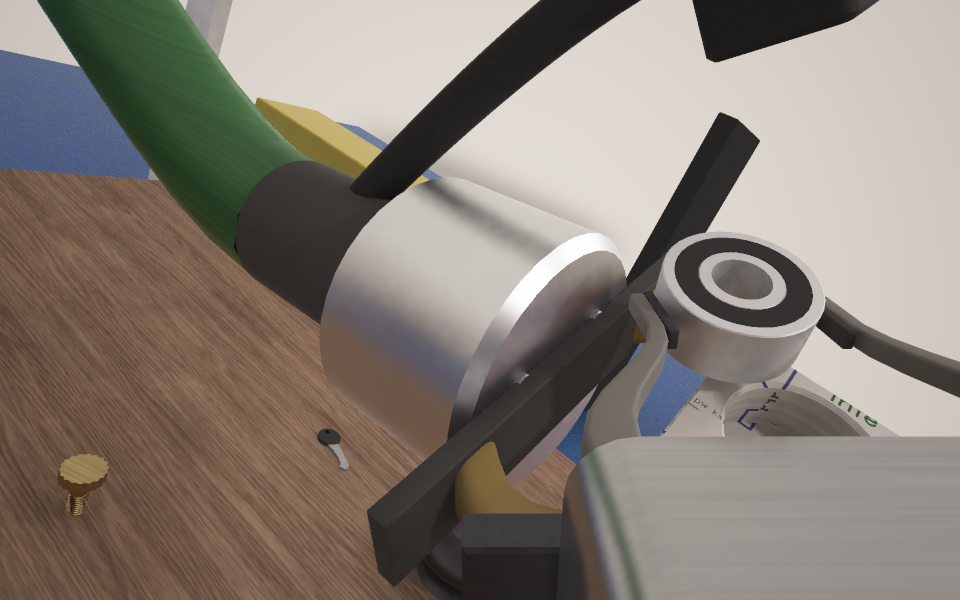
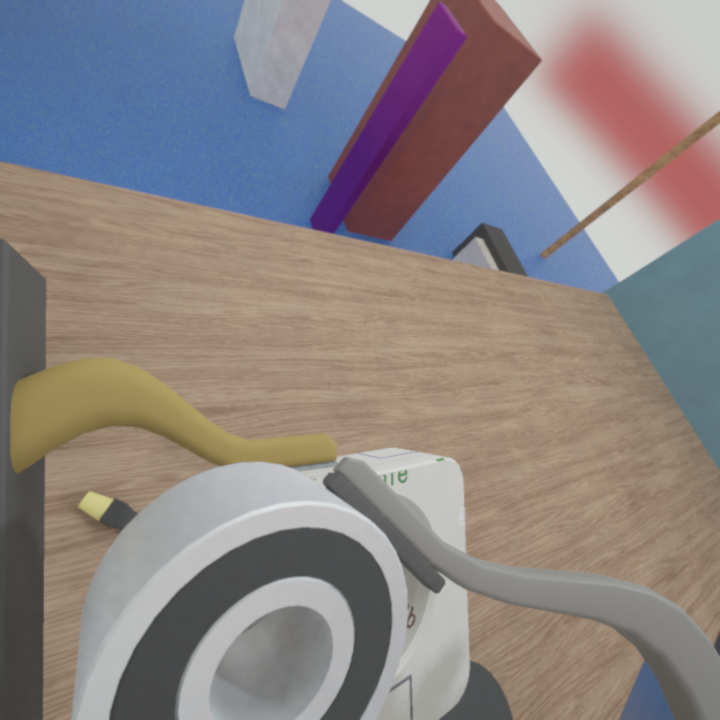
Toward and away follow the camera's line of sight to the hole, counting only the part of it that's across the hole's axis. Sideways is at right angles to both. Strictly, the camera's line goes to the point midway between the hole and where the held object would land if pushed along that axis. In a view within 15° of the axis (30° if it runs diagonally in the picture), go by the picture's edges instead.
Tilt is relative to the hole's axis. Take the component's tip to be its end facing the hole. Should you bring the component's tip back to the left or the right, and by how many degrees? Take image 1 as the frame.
The left, 6°

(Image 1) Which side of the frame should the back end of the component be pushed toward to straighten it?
Right

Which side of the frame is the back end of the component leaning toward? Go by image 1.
Left

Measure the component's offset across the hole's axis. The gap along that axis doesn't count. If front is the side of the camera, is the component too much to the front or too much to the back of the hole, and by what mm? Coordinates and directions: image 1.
Too much to the back, 11.7 mm.

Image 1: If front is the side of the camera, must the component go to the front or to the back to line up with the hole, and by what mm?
To the front, 11.7 mm.

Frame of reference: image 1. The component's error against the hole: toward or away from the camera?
Away

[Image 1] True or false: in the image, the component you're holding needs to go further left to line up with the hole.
False
